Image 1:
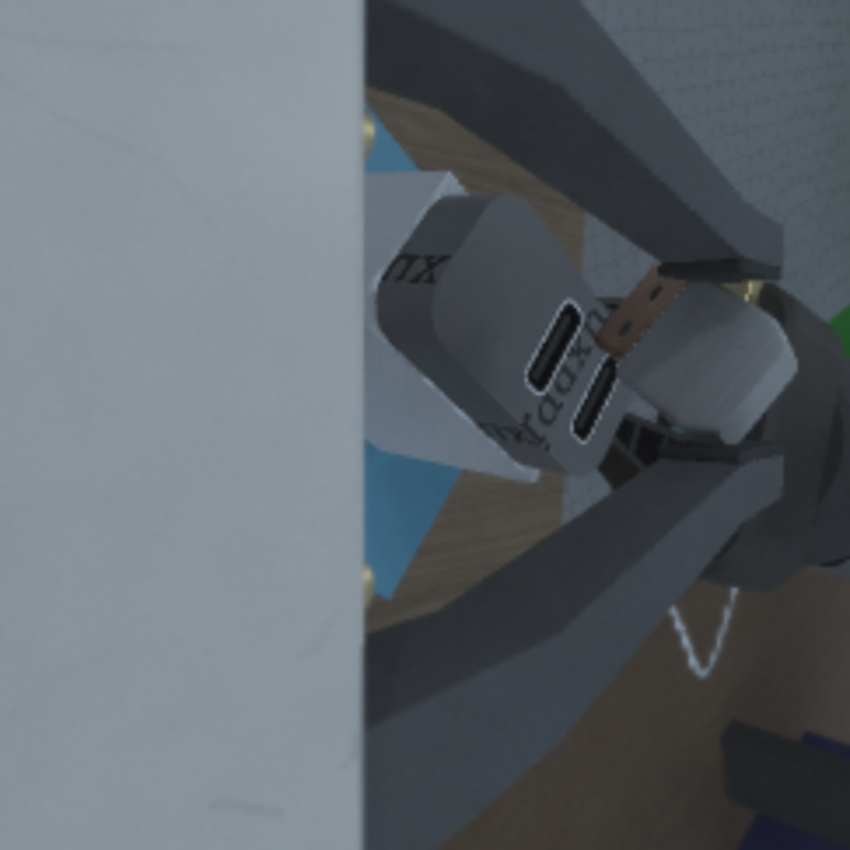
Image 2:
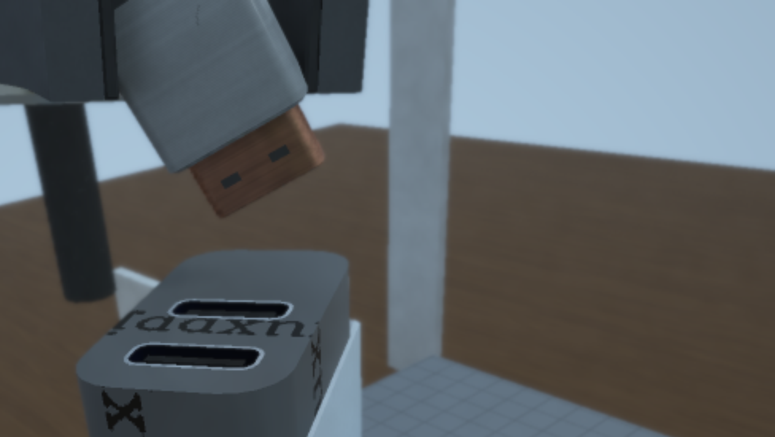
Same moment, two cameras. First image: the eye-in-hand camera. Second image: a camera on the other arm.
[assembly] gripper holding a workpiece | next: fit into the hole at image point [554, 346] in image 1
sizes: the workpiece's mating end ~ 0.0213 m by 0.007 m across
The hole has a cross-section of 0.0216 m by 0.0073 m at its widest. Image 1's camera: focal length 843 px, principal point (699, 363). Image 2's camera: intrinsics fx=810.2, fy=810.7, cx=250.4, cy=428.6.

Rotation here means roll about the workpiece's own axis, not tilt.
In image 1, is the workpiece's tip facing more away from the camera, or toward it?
away

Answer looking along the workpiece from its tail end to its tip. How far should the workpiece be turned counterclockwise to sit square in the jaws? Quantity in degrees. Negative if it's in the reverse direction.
+28.1

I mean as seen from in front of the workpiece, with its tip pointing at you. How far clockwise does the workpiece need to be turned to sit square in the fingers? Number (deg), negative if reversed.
+28.1
